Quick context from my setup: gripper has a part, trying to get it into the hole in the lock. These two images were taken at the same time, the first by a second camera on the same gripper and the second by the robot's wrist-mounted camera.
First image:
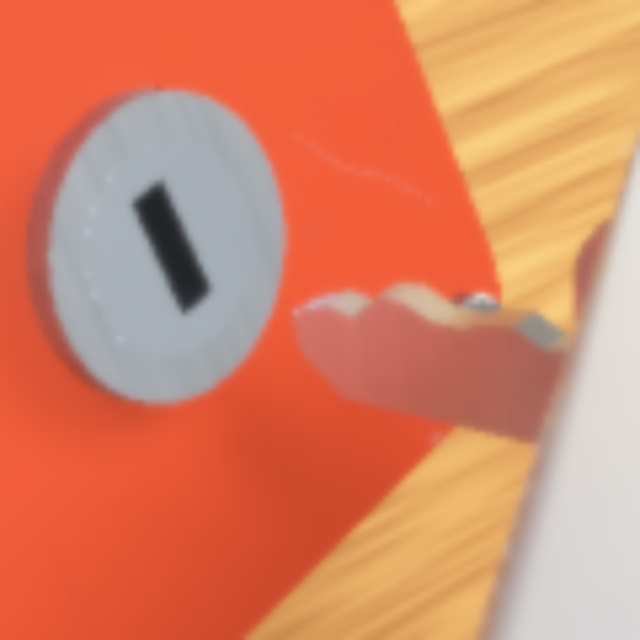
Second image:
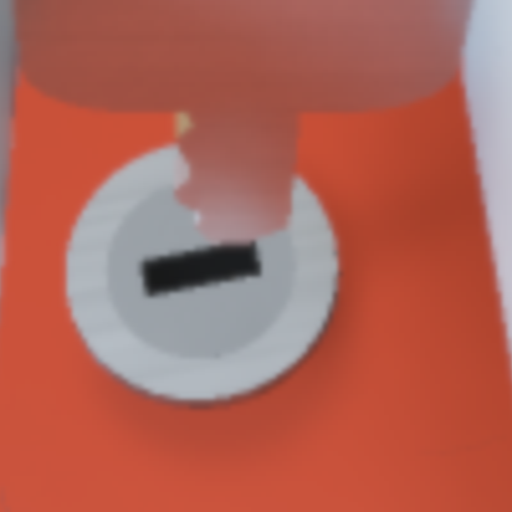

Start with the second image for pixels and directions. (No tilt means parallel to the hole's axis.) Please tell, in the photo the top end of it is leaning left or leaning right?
right

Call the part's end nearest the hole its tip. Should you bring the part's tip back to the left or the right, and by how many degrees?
The right, 6°

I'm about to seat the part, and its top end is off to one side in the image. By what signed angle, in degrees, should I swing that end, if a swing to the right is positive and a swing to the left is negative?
-6°

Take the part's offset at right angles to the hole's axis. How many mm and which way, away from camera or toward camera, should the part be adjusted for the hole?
2.5 mm away from the camera.

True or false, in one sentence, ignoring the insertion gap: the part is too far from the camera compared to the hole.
False, it is not too far from the camera.

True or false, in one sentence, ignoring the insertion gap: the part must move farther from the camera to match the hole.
True, it must move farther from the camera.

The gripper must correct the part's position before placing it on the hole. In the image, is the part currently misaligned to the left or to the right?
To the right

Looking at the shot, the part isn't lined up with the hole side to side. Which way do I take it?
Left

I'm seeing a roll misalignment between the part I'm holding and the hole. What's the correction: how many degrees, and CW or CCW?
10° CCW

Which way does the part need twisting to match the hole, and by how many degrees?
Counterclockwise, 10°
